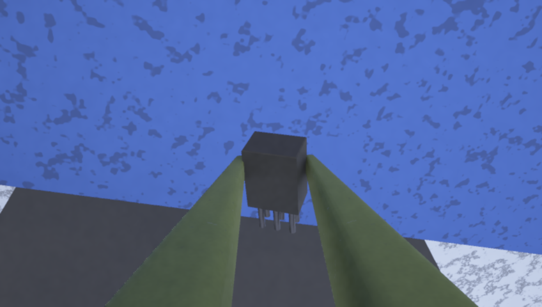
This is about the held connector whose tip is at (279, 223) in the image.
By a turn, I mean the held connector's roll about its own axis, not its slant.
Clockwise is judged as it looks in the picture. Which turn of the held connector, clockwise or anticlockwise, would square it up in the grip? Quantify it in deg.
19 degrees anticlockwise
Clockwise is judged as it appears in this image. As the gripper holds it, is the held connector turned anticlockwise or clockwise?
Clockwise
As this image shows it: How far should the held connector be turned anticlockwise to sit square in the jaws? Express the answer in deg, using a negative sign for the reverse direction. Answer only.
19
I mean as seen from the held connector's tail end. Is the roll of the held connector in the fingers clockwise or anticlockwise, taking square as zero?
Clockwise
